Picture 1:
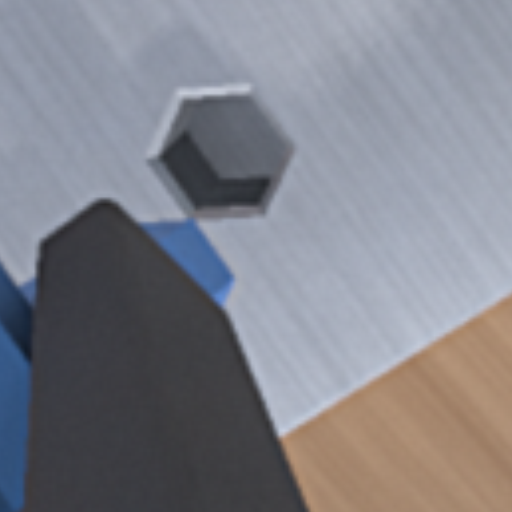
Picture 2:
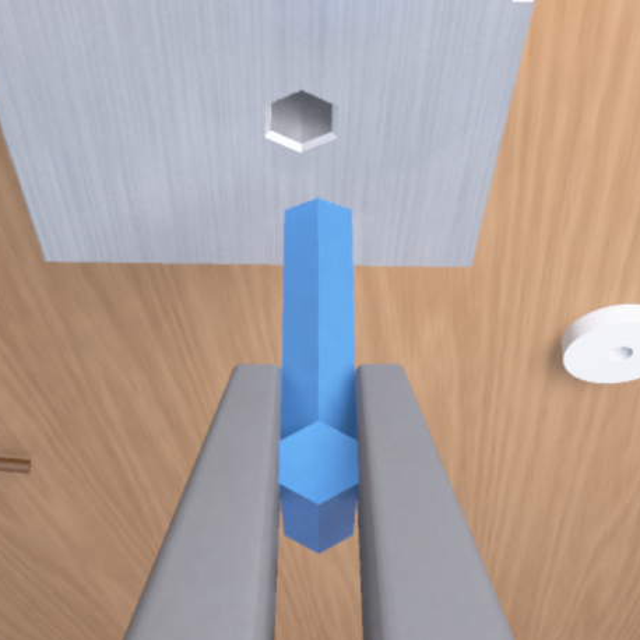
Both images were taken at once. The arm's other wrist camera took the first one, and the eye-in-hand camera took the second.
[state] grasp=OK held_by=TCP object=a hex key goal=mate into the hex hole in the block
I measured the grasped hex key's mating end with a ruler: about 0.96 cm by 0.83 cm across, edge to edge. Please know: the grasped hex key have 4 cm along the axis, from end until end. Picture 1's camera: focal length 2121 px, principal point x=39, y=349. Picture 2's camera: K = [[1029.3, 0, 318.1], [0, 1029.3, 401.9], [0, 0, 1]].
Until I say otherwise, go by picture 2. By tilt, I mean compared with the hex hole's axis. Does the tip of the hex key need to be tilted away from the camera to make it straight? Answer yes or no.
yes
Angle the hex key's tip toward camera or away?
away
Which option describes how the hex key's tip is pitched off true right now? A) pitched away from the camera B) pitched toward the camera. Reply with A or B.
B
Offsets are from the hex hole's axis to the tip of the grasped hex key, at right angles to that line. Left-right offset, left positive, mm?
-2 mm
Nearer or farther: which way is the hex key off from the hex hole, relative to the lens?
Nearer
